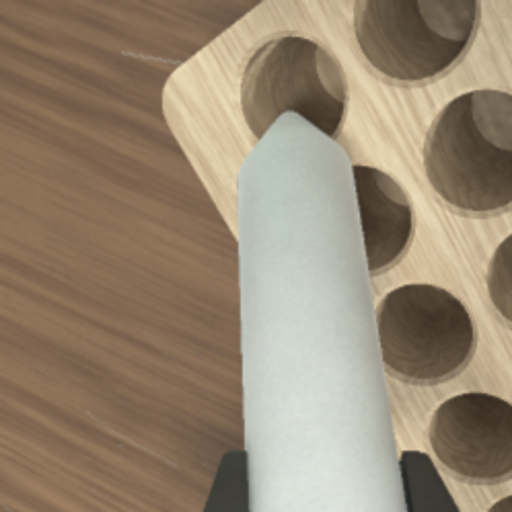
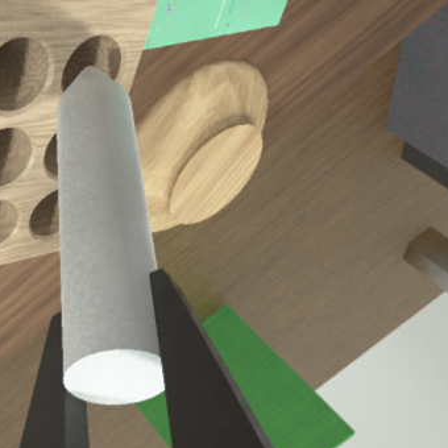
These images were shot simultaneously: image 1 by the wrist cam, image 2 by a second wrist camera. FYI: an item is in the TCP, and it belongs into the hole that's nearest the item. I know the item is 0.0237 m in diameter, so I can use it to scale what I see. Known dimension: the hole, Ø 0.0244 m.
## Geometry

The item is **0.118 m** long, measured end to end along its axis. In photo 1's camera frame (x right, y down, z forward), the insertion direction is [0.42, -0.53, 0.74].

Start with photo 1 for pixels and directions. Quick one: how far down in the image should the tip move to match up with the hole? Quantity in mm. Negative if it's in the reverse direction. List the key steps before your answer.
Tip at [289, 124], hole at [289, 98]
Gap along the axis ≈ 3.3 mm
Pushed straight in, it lands at [294, 120]
Its miss has a component of 21.1 px down in the image
Scale that way ≈ 4.82 px/mm
Offset = 21.1 / 4.82 = 4.4 mm
=> -4.4

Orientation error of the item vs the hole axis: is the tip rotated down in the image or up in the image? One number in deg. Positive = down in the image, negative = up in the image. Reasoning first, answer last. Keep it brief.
Tip at [289, 124]
50 mm back along its center line: [303, 277]
If it were straight, that would be at [190, 188]
The difference has a component of 84.9 px down in the image
At about 5.4 px/mm, that's 84.9 / 5.4 = 15.7 mm
Its rear end leans asin(15.7 / 50) = 18° that way, so its tip points up in the image
=> -18

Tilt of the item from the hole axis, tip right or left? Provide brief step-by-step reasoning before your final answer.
Tip at [289, 124]
50 mm back along its center line: [303, 277]
If it were straight, that would be at [190, 188]
The difference has a component of 102.4 px right
At about 5.17 px/mm, that's 102.4 / 5.17 = 19.8 mm
Its rear end leans asin(19.8 / 50) = 23° that way, so its tip points left
=> left
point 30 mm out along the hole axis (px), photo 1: [234, 130]
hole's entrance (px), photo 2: [94, 72]
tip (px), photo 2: [90, 74]
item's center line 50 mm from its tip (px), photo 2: [99, 172]
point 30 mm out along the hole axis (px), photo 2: [146, 116]
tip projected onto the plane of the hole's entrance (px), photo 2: [84, 69]
